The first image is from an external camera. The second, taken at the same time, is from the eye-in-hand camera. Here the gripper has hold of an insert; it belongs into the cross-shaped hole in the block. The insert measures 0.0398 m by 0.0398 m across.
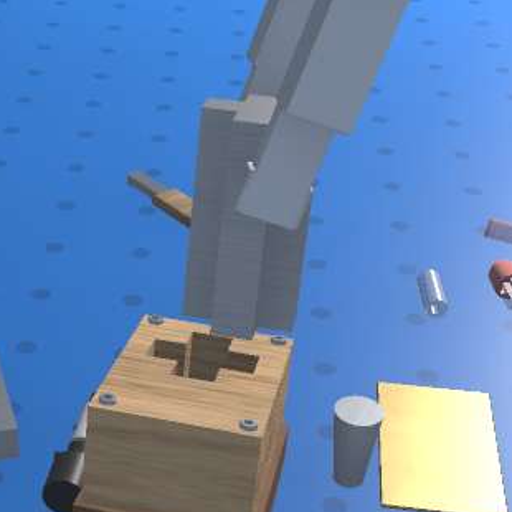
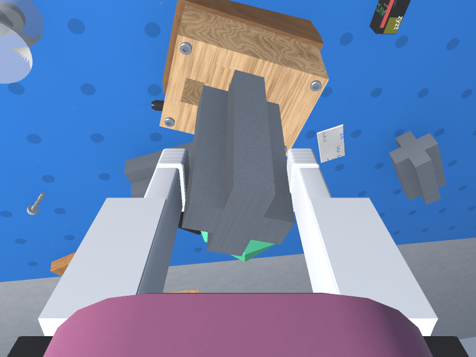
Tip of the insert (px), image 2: (238, 106)
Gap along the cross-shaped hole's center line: 22 mm
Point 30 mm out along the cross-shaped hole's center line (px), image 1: (210, 282)
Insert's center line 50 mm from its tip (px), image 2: (238, 174)
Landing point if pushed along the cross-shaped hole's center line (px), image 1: (233, 370)
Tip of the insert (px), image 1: (239, 316)
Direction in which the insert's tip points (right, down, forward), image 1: [-0.06, 0.92, 0.40]
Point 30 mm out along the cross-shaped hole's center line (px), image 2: (216, 131)

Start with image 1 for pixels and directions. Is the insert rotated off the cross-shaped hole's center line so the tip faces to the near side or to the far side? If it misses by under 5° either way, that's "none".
none

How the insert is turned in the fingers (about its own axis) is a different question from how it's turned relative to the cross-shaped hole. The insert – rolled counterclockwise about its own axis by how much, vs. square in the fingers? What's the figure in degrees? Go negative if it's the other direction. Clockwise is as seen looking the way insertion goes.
-17
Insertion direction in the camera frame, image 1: [-0.06, 0.92, 0.40]
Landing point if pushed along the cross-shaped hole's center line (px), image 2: (238, 84)

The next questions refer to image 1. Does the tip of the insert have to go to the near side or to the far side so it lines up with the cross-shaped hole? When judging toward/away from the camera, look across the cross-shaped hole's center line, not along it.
Far side

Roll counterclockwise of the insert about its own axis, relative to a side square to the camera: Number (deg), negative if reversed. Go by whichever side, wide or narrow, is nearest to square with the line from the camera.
-6
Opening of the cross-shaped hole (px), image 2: (218, 99)
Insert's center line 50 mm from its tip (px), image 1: (254, 184)
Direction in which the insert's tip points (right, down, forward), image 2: [0.00, -0.71, 0.70]

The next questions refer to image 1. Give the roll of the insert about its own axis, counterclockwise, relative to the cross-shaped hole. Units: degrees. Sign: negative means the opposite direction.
+1
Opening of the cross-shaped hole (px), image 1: (202, 355)

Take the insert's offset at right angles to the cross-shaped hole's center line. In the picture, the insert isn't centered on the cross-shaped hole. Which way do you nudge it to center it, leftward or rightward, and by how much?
Leftward, 12 mm

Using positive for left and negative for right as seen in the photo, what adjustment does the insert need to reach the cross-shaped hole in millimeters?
+12 mm

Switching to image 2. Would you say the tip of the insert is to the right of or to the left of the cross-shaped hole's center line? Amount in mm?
Right, 11 mm

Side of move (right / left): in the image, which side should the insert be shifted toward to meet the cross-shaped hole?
Left
